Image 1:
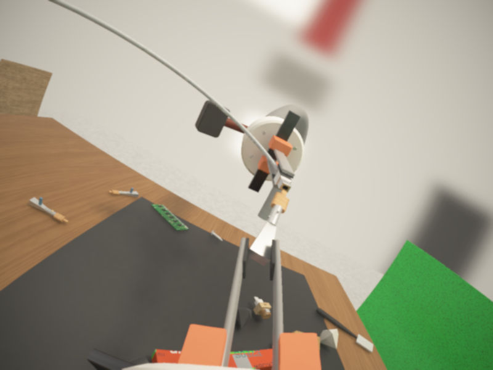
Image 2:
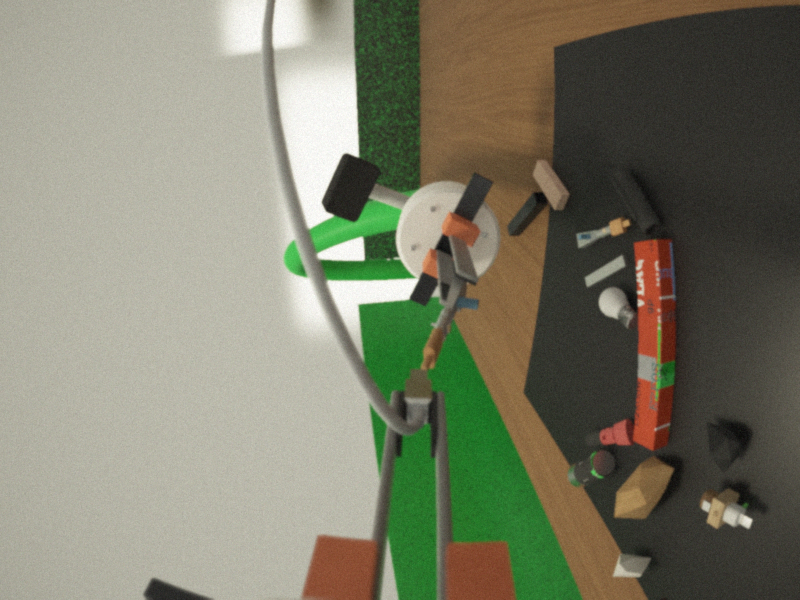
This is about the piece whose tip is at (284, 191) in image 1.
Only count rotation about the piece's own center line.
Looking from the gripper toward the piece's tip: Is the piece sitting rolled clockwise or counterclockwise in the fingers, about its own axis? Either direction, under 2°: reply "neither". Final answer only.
Clockwise

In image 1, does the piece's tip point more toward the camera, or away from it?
Away

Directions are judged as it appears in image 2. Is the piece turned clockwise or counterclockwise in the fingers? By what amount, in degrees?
Counterclockwise, 25°

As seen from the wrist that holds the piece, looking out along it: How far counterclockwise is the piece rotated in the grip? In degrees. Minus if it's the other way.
-25

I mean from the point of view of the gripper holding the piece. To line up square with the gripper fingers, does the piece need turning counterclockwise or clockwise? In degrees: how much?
Counterclockwise, 25°
